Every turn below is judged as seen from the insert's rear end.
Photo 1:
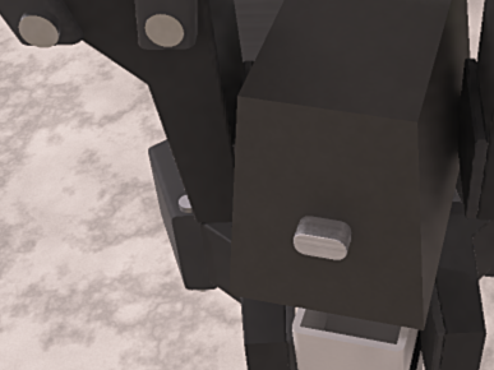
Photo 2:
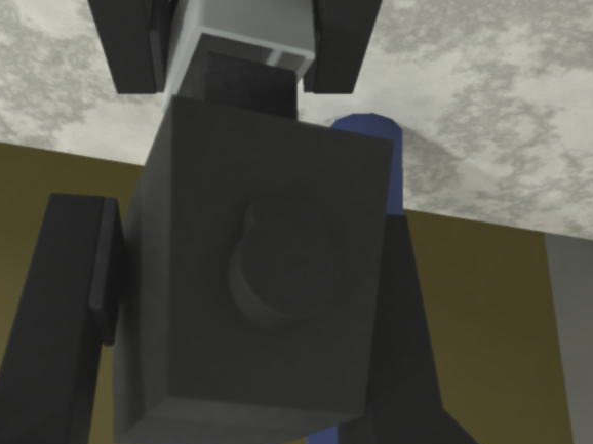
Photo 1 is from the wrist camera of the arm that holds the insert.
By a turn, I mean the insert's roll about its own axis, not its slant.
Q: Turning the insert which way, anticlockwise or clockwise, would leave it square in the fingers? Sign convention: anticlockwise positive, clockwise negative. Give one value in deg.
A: 13

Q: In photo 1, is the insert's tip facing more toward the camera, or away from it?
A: away

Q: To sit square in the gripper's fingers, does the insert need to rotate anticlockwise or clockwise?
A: anticlockwise
